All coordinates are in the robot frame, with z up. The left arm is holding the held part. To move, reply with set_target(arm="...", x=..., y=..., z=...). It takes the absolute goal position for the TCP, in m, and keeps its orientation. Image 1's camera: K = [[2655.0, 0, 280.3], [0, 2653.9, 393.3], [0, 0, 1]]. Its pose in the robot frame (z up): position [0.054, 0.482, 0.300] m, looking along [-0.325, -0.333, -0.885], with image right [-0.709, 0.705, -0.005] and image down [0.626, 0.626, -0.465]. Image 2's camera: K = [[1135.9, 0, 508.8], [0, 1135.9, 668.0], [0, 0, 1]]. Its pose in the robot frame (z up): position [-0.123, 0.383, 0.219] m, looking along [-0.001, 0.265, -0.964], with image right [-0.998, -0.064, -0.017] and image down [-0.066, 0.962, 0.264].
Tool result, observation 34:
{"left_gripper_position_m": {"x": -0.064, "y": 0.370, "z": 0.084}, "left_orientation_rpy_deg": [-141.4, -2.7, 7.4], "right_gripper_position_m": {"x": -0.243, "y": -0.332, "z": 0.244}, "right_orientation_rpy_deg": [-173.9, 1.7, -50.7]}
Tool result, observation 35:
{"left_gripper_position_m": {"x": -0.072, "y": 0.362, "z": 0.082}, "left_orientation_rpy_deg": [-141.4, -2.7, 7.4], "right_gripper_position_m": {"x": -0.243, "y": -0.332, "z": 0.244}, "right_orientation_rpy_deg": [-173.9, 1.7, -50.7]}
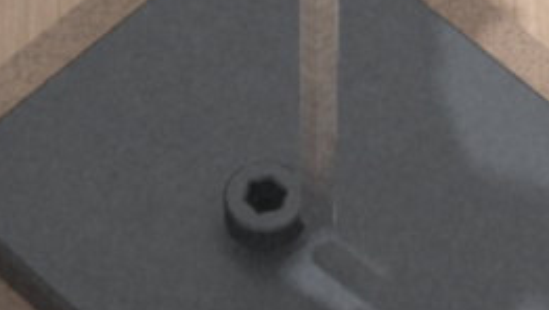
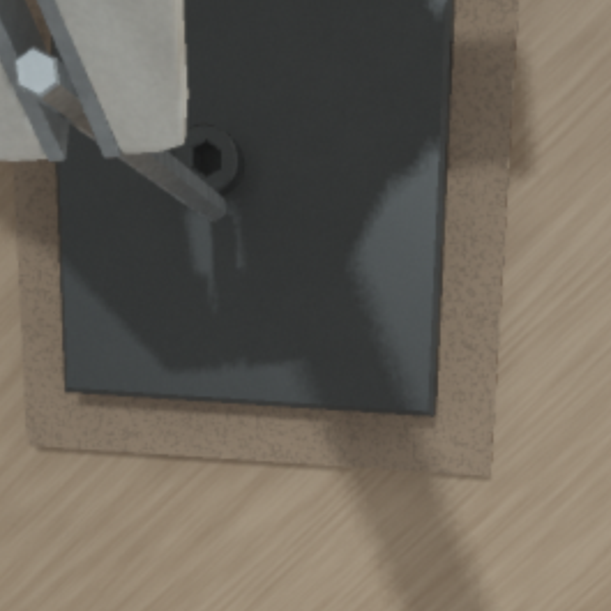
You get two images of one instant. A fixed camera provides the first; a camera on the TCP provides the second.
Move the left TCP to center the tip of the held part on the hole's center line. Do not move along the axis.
set_target(arm="left", x=-0.070, y=0.354, z=0.082)

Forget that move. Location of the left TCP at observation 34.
{"x": -0.064, "y": 0.370, "z": 0.084}

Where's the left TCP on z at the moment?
0.082

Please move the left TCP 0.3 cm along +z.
set_target(arm="left", x=-0.072, y=0.362, z=0.085)
